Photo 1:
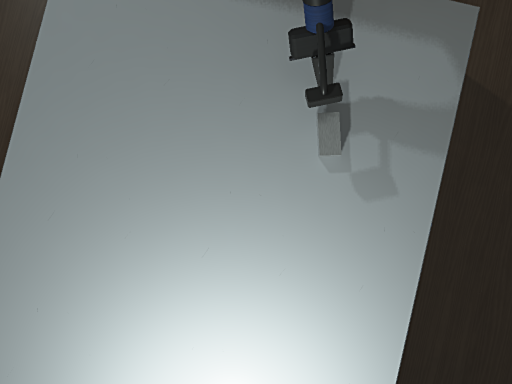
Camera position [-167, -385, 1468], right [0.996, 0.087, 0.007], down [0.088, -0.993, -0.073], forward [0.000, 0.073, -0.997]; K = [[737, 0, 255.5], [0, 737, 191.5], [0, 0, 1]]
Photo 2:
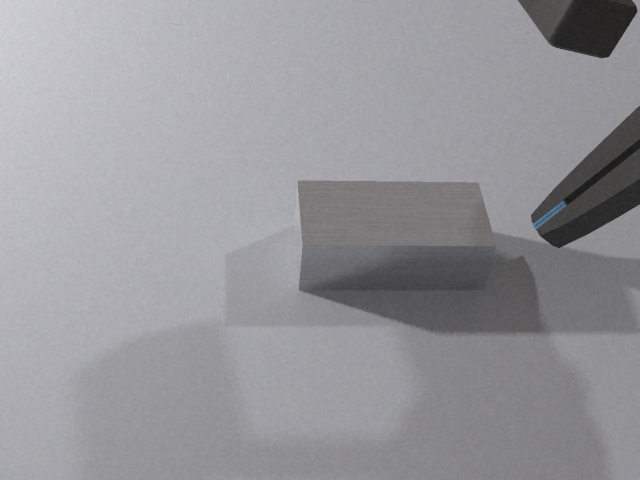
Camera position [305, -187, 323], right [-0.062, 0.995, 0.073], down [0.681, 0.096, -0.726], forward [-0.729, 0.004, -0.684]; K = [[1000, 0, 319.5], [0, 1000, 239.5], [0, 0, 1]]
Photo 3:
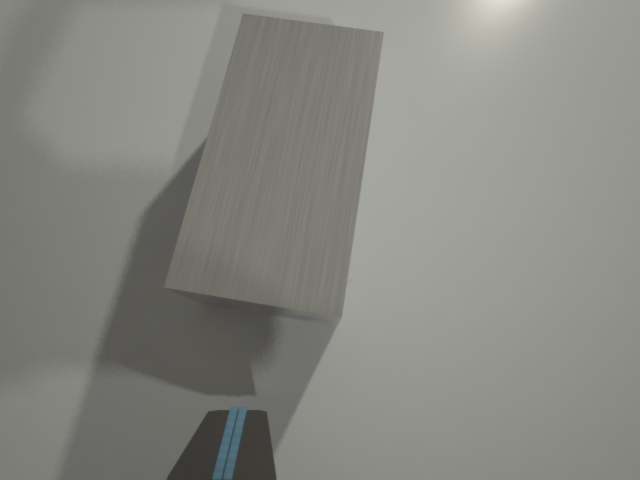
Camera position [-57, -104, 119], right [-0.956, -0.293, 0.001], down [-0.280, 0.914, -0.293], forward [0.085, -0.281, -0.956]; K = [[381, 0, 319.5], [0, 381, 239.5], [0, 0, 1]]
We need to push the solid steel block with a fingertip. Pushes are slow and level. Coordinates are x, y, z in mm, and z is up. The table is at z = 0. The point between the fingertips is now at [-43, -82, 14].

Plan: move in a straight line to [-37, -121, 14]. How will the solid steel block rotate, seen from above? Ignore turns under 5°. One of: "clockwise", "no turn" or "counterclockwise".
no turn
